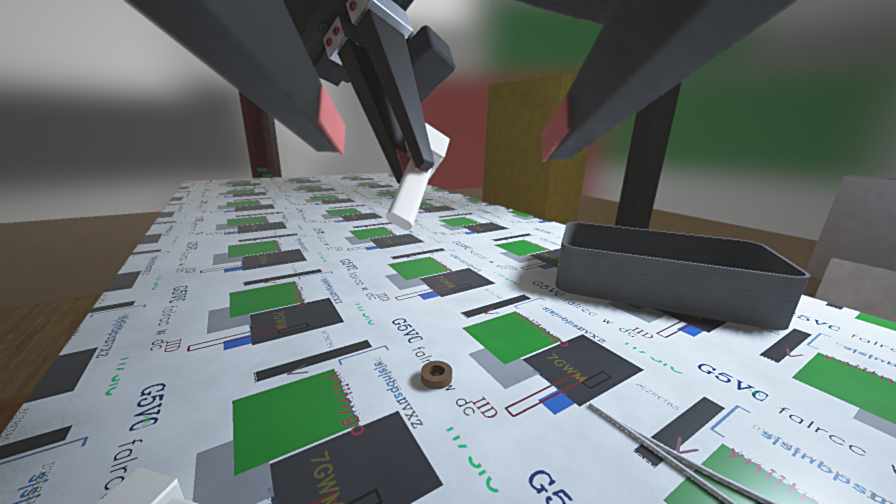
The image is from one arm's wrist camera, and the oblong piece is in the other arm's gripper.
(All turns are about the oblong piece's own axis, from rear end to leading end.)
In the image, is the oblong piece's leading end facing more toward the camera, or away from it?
toward
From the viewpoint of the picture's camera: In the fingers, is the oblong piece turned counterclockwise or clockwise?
counterclockwise
